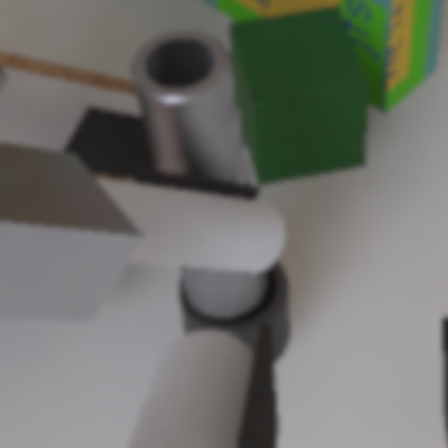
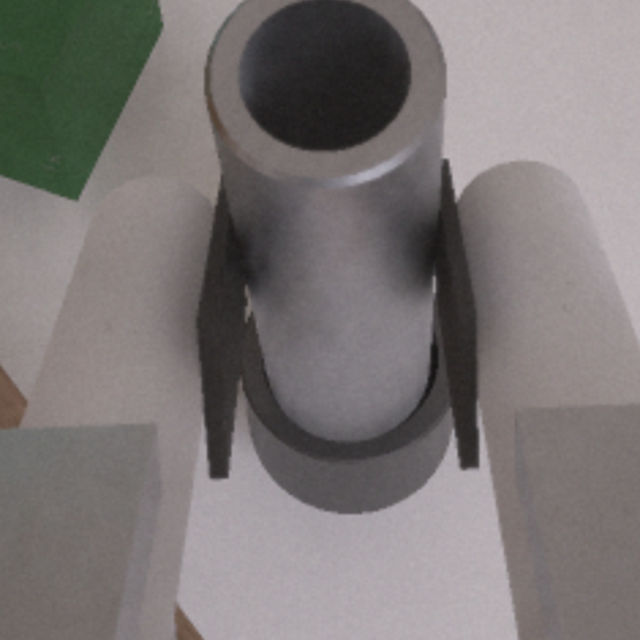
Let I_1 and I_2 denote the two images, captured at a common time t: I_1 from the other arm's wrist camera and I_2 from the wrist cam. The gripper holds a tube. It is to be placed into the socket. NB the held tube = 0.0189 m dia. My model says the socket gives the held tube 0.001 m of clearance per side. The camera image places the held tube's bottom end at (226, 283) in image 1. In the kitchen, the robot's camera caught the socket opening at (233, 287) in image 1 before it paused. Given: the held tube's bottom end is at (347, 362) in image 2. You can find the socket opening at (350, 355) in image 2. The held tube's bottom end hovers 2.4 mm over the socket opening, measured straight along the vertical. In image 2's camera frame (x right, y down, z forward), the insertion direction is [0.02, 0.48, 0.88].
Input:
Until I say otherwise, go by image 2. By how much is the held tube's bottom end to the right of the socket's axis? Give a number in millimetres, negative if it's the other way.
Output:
-0.3
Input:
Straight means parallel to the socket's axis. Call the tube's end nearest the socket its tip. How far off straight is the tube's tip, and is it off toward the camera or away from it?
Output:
4°, away from the camera
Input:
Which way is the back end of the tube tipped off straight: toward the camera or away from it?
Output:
The back end is tipped toward the camera.
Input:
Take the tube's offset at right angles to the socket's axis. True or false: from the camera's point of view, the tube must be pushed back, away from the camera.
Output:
True
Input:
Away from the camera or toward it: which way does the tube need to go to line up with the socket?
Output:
away
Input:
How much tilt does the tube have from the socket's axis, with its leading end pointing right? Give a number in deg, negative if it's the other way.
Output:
1
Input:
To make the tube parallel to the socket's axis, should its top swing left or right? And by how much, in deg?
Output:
1° right
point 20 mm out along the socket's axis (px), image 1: (229, 234)
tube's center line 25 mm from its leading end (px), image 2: (341, 287)
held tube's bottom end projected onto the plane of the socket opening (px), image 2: (348, 369)
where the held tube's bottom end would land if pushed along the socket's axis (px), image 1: (226, 289)
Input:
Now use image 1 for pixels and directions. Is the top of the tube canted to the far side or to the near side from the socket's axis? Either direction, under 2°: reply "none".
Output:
none
